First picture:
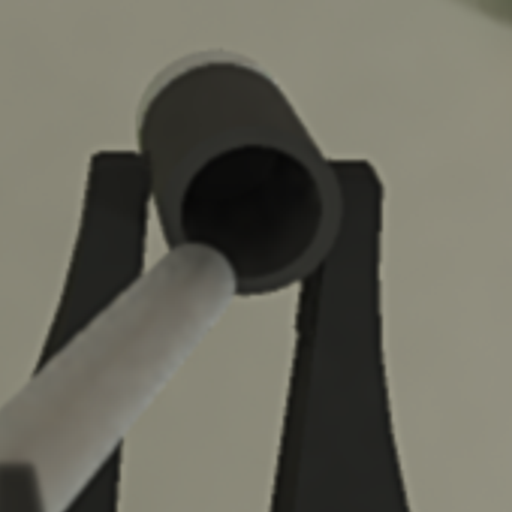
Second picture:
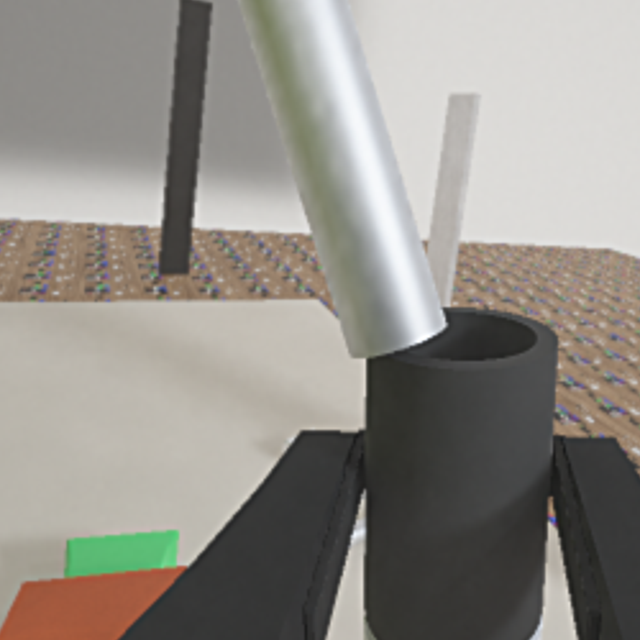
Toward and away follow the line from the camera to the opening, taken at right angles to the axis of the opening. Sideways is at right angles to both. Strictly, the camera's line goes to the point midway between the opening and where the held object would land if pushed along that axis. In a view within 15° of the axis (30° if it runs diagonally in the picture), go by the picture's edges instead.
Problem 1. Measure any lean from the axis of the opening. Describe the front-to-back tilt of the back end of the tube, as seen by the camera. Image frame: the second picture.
Leaning away from the camera
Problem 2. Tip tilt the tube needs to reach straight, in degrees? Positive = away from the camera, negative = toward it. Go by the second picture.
+6°
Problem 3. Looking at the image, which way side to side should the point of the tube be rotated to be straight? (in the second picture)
Left
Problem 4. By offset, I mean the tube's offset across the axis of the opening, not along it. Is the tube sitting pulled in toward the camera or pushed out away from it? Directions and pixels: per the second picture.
Pulled in toward the camera, 7.8 mm.
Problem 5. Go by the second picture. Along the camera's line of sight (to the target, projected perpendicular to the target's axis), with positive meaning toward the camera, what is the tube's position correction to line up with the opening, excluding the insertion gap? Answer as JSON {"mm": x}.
{"mm": -7.8}
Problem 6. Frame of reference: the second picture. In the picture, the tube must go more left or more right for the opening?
More right
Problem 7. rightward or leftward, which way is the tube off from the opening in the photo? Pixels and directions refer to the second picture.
leftward
